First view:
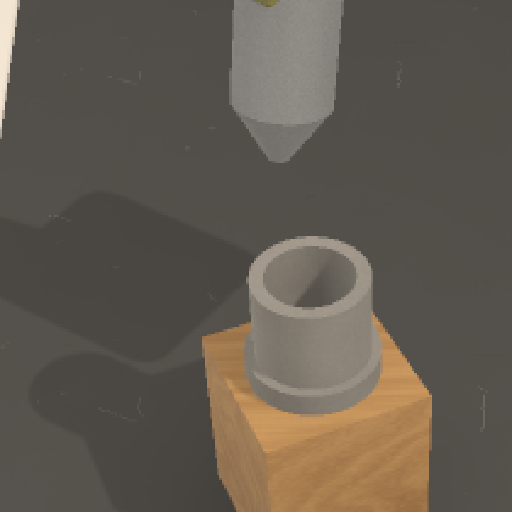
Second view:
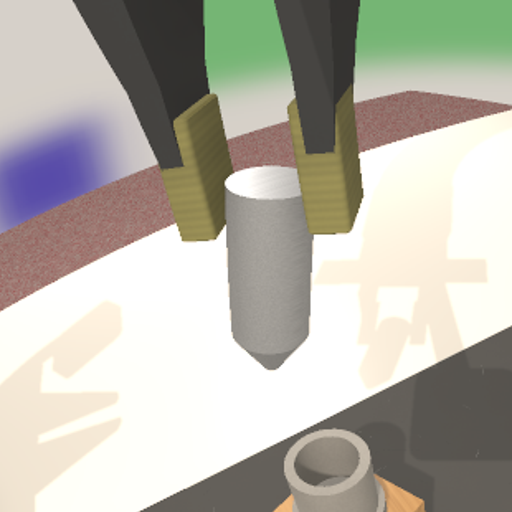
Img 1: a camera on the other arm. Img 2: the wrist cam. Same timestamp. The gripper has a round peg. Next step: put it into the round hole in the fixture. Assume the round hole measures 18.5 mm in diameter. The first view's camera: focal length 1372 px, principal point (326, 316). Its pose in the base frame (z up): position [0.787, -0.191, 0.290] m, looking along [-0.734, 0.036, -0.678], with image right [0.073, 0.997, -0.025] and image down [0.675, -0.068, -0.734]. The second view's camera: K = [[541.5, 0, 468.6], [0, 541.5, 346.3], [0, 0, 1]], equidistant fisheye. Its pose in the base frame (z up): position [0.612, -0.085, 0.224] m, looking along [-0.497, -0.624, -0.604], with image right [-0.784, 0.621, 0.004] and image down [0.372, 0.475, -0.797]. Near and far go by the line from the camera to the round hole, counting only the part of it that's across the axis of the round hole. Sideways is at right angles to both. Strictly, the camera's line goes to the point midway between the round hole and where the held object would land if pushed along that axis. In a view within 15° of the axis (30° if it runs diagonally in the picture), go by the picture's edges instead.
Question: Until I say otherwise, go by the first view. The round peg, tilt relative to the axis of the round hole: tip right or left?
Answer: left
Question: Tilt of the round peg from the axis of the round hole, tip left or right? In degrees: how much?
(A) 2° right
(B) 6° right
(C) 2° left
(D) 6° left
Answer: D
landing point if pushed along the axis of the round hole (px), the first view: (287, 298)
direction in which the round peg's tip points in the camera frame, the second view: [-0.19, 0.79, 0.59]
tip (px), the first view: (278, 158)
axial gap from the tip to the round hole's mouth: 33.4 mm
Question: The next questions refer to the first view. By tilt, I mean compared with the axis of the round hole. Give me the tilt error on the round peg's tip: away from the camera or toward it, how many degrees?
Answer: Toward the camera, 9°
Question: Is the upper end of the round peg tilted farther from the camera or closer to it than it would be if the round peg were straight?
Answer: farther
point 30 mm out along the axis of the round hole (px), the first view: (304, 151)
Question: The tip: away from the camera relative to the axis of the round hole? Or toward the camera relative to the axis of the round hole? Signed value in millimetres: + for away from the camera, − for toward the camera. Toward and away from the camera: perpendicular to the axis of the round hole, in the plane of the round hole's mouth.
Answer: -6.2
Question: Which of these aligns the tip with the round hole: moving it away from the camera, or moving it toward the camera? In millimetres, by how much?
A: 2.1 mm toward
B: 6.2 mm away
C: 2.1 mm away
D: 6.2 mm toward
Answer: B
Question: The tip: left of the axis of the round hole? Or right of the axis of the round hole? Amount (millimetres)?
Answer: left, 4.7 mm
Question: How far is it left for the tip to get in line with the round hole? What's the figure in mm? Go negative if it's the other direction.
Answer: -4.7
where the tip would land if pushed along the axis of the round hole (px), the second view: (299, 459)
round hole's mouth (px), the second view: (326, 460)
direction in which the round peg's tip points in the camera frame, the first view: [-0.08, 0.83, 0.55]
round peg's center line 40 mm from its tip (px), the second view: (270, 209)
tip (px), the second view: (271, 365)
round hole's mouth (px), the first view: (309, 276)
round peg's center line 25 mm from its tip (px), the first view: (287, 23)
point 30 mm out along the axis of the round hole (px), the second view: (305, 377)
